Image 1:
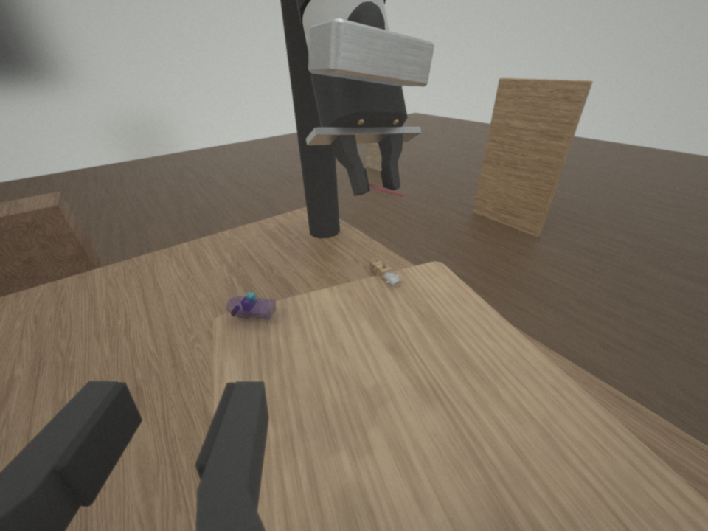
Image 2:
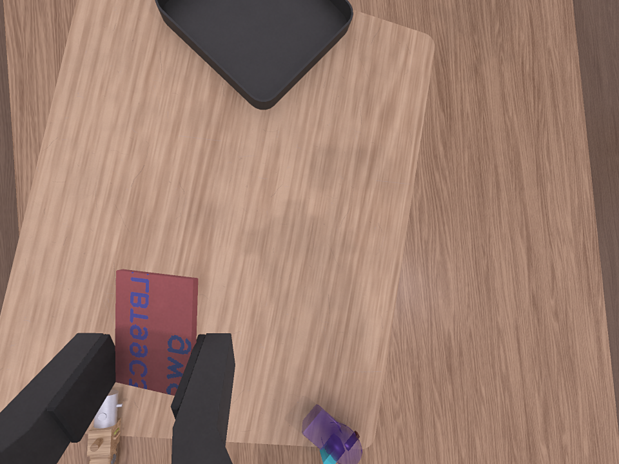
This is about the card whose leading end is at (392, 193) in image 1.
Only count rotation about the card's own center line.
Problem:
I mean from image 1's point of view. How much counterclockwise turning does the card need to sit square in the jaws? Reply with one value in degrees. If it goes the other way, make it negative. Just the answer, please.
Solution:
+16

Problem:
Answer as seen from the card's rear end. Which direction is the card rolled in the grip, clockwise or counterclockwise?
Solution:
Counterclockwise

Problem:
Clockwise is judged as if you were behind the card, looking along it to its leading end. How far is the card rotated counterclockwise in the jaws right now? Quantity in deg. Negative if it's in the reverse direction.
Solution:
+16
